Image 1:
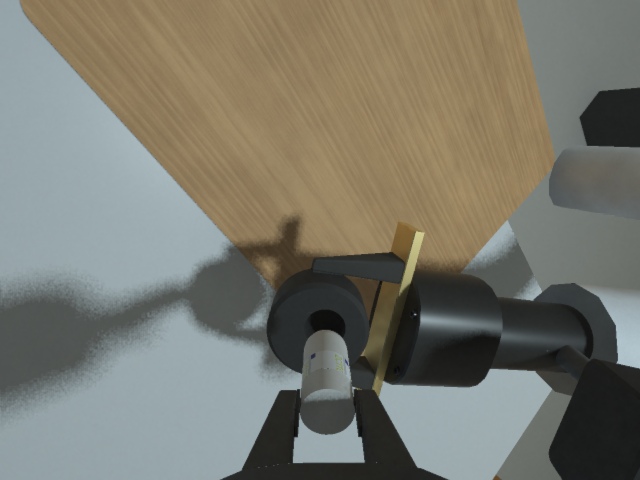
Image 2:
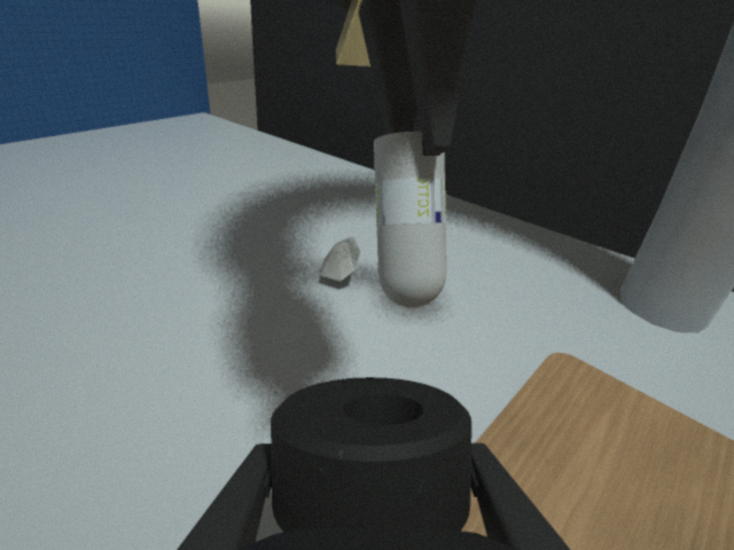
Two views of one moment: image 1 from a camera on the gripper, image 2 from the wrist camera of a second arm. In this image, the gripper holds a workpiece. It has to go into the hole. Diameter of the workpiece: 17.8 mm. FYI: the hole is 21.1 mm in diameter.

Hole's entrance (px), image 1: (324, 328)
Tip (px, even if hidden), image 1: (325, 340)
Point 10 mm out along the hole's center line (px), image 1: (325, 338)
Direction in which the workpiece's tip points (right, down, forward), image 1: [0.00, -0.28, 0.96]
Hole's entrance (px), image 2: (383, 408)
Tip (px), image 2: (413, 306)
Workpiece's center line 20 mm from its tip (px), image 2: (411, 230)
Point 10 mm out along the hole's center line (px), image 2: (383, 371)
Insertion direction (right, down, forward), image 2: [0.00, 1.00, 0.07]
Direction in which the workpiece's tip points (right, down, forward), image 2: [0.04, 1.00, 0.08]
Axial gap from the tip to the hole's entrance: 26.7 mm
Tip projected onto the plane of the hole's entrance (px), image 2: (412, 405)
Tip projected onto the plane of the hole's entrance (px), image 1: (324, 313)

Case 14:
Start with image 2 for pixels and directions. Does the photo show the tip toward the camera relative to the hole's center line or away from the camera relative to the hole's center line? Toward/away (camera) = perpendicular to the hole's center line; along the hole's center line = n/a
Away

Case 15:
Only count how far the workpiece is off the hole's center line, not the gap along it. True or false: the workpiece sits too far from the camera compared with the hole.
True

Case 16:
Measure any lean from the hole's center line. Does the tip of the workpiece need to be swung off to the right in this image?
No.

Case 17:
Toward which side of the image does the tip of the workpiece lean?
Right

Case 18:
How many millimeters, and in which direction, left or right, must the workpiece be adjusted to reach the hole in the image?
7.7 mm, left

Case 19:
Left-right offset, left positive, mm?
-7.7 mm

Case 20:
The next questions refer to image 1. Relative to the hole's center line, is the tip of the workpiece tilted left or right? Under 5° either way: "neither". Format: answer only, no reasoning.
neither

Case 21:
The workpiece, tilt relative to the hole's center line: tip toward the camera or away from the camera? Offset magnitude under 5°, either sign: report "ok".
ok

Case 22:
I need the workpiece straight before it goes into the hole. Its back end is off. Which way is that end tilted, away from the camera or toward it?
Away from the camera.
